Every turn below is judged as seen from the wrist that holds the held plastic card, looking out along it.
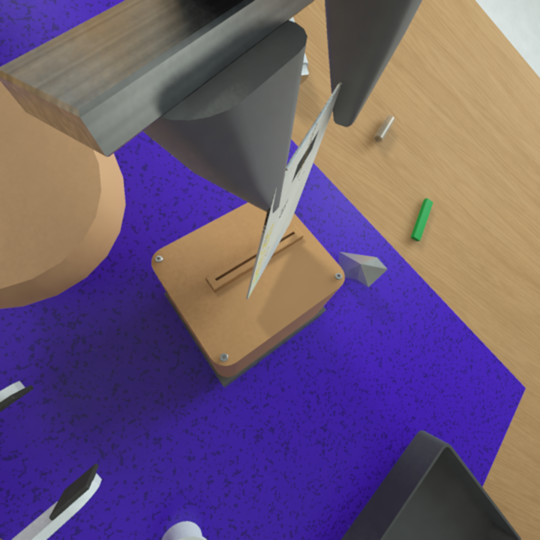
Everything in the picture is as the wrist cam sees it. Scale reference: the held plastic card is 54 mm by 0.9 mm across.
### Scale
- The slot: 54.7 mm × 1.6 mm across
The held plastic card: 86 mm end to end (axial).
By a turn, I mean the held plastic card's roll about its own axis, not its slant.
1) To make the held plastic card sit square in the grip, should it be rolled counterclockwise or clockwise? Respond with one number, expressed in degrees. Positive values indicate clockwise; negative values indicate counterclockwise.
+10
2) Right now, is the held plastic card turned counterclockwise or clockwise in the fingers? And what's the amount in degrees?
10° counterclockwise
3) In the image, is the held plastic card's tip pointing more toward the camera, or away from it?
away
